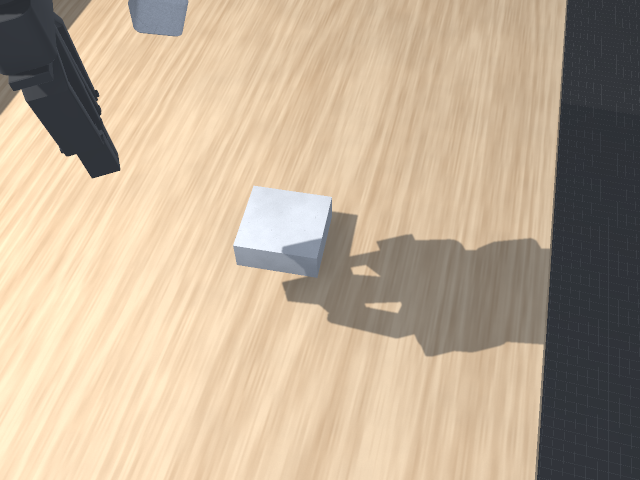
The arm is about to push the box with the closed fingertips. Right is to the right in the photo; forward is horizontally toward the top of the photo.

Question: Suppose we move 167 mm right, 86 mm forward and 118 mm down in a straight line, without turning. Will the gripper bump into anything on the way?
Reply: No
